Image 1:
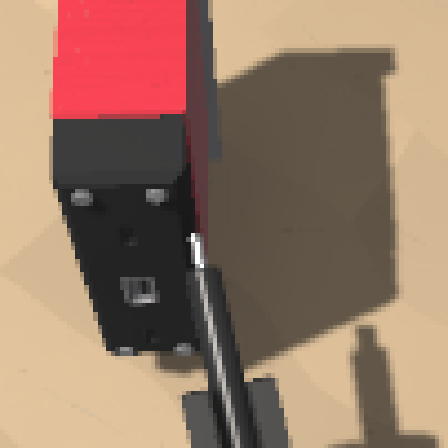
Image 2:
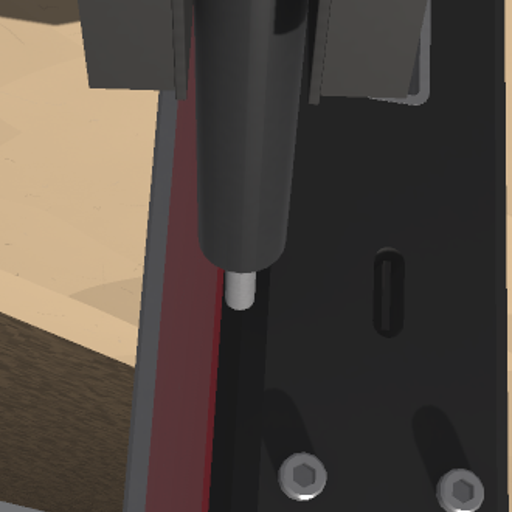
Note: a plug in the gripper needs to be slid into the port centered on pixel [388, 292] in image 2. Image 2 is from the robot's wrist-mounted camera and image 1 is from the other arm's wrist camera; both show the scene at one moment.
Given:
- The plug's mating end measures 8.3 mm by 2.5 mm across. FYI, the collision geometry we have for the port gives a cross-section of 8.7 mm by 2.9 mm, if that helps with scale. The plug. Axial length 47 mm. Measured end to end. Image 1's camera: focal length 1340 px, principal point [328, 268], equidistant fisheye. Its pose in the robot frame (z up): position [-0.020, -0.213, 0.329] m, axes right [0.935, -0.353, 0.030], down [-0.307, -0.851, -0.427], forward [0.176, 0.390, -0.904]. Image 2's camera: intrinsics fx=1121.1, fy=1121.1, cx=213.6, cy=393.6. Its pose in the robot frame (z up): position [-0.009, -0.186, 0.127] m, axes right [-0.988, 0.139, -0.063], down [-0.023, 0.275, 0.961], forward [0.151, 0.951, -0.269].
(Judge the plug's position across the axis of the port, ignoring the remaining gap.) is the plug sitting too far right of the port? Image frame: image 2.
no
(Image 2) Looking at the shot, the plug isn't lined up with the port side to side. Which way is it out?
Left
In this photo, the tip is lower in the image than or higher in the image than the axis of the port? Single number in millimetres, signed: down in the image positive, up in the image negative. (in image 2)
-0.6
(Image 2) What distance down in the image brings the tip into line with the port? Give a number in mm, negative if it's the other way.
0.6
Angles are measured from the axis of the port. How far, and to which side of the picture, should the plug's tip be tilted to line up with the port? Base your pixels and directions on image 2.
10° to the left
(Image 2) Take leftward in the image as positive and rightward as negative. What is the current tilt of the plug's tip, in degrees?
-10°
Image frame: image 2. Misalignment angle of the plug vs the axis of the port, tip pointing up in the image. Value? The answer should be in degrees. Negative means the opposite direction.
-14
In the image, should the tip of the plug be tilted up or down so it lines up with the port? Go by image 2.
up
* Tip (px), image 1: [195, 238]
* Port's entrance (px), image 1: [126, 236]
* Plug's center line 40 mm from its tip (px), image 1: [237, 434]
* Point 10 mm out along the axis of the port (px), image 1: [126, 281]
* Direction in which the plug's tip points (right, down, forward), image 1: [-0.22, -0.96, 0.19]
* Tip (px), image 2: [240, 271]
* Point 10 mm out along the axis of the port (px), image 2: [428, 250]
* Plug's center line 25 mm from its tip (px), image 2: [248, 55]
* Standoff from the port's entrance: 1.1 mm
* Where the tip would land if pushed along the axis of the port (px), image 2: [238, 276]
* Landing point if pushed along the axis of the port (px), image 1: [195, 233]
